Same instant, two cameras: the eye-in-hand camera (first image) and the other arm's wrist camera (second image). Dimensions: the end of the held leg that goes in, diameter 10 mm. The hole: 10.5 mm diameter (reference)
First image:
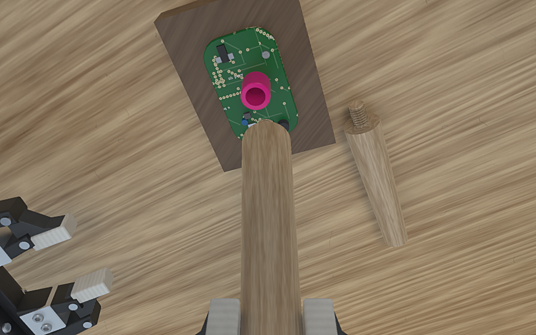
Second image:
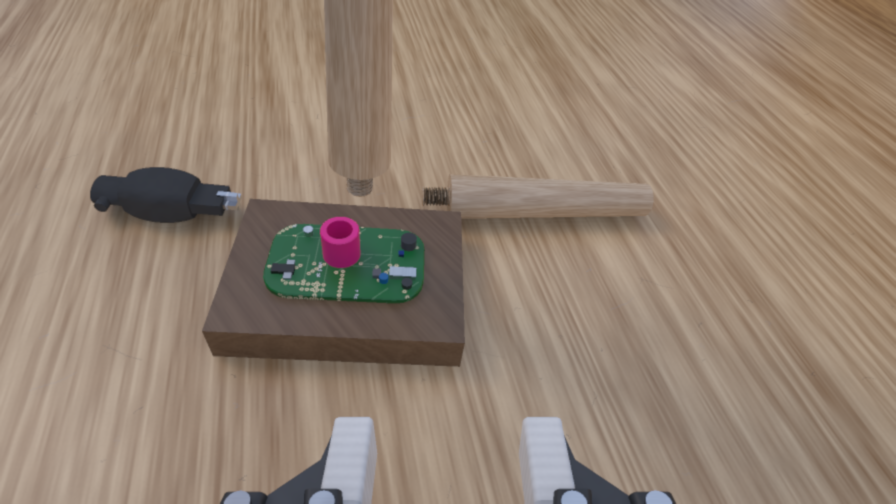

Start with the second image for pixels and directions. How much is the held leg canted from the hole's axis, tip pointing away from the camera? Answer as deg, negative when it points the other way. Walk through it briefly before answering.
Tip at (359, 188)
50 mm back along its center line: (359, 67)
If it were straight, that would be at (354, 68)
The difference has a component of 1.1 px further from the camera
At about 1.65 px/mm, that's 1.1 / 1.65 = 0.7 mm
Its tail end leans asin(0.7 / 50) = 1° that way, so its tip points nearer to the camera
=> -1
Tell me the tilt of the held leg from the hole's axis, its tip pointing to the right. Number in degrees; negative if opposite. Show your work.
Tip at (359, 188)
50 mm back along its center line: (359, 67)
If it were straight, that would be at (354, 68)
The difference has a component of 4.4 px to the right
At about 3.23 px/mm, that's 4.4 / 3.23 = 1.4 mm
Its tail end leans asin(1.4 / 50) = 2° that way, so its tip points to the left
=> -2
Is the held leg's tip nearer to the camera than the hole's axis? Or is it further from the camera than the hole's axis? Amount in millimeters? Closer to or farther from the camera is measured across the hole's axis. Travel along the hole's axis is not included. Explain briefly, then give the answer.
The second image: tip at (359, 188), hole at (339, 229)
The first image: tip at (266, 127), hole at (255, 96)
Let g be the gap along the axis, d the offset away from the second image's camera, and s the offset to the right in the second image
s ≈ 8.8 mm
In the second image it looks 14.9 mm out along the axis: 0.7 g + 0.71 d - 0.02 s = 14.9
In the first image it looks 14.3 mm out along the axis: 0.43 g - 0.47 d + 0.77 s = 14.3
Solving: g = 19.6 mm, d = 1.9 mm
=> Further, 1.9 mm
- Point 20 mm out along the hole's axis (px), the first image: (254, 115)
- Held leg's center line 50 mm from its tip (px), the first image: (267, 192)
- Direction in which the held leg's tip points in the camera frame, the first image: [-0.02, -0.60, 0.80]
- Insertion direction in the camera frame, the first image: [0.00, -0.58, 0.81]
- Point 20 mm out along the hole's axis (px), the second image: (336, 192)
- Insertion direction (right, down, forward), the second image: [-0.09, 0.67, 0.74]
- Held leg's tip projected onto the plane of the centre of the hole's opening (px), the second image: (361, 225)
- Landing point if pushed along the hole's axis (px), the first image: (266, 109)
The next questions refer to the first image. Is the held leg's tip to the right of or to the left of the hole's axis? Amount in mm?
Right, 6.0 mm
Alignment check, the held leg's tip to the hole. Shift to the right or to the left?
Left
